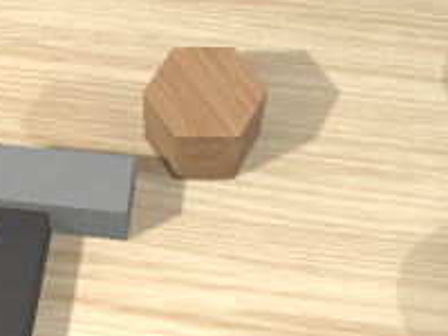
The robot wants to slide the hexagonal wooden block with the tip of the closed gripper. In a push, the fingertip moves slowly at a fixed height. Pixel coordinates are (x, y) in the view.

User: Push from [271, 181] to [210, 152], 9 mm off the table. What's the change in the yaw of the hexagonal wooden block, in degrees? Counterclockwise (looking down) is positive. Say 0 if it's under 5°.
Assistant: -22
